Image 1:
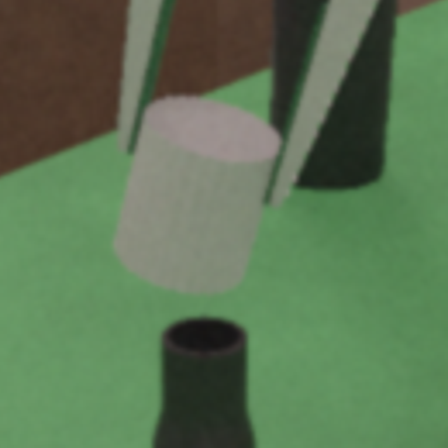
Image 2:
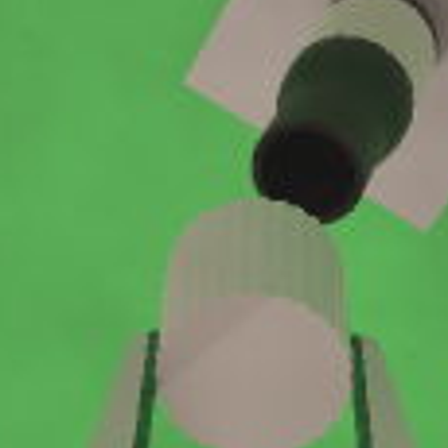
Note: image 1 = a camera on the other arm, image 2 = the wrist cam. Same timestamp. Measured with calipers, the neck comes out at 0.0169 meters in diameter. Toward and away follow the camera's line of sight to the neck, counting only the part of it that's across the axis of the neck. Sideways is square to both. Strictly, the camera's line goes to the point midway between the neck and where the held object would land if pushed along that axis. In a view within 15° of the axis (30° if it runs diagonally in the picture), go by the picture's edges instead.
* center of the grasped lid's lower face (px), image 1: [178, 258]
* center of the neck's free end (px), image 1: [204, 335]
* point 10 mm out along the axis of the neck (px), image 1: [204, 287]
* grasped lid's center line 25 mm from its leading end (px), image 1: [213, 131]
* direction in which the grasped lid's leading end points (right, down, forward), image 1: [-0.22, 0.77, 0.59]
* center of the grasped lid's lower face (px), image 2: [255, 276]
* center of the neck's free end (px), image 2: [307, 174]
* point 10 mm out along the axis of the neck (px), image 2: [290, 204]
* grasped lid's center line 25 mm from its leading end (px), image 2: [254, 376]
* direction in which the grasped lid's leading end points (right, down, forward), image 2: [0.00, -0.54, 0.84]
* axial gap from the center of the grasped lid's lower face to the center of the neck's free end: 1.86 cm
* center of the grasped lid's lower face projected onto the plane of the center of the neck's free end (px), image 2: [288, 216]
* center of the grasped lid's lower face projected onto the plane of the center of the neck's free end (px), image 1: [179, 350]

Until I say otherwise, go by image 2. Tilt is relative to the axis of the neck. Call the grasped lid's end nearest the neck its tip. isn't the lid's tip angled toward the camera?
no

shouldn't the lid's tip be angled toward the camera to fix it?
yes

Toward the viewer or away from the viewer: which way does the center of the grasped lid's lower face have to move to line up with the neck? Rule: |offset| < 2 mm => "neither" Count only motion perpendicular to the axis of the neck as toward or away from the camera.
toward

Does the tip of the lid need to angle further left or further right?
Further right

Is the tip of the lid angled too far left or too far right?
Too far left
